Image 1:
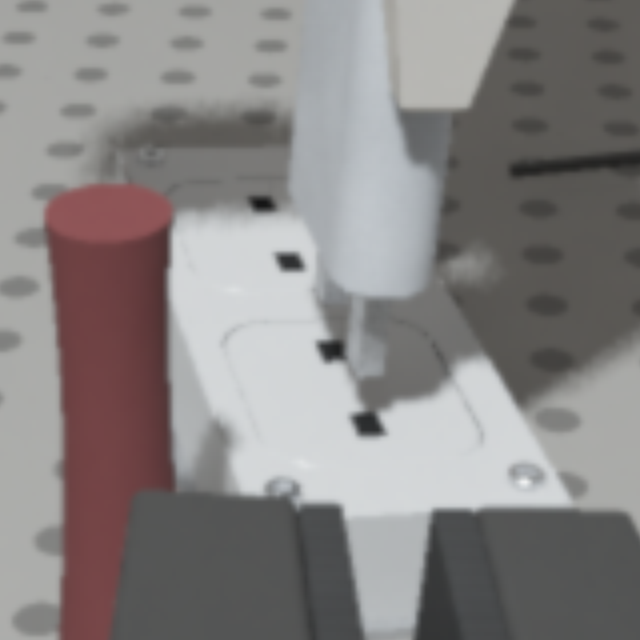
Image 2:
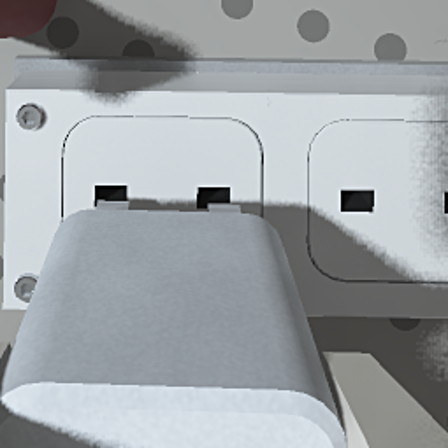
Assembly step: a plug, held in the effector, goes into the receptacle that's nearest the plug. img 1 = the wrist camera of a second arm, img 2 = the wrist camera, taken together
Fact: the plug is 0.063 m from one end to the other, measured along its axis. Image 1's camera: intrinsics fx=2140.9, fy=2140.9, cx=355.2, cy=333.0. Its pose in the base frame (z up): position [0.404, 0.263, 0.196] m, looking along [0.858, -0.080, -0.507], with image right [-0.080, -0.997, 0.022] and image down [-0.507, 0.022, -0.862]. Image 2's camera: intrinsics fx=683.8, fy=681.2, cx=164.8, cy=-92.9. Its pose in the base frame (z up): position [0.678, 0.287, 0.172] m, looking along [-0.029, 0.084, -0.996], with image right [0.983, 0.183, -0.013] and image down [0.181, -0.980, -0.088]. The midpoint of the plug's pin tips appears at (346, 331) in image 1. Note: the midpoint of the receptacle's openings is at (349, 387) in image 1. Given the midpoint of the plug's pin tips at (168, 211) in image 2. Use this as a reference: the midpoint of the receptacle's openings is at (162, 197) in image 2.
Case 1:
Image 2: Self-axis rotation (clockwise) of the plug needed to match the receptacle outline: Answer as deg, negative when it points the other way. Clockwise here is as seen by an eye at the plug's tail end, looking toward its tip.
-1
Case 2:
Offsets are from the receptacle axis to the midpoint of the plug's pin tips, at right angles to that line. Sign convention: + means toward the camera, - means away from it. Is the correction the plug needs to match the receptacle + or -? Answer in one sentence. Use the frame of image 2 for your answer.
The correction is -.
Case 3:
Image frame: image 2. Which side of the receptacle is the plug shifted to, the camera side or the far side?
The camera side, 1.0 mm.
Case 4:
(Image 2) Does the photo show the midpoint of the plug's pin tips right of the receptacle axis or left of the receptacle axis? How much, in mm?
Right, 1.4 mm
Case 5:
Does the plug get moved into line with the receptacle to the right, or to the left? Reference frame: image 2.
left
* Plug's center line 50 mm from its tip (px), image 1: (379, 25)
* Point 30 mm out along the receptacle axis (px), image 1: (368, 214)
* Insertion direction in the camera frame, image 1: [-0.10, 0.87, 0.49]
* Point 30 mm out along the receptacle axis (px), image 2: (158, 270)
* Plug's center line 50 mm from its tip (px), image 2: (164, 381)
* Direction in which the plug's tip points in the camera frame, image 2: [0.01, 0.01, 1.00]
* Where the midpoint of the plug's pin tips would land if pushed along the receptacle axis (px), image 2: (168, 192)
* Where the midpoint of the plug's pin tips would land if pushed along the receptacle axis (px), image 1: (341, 382)
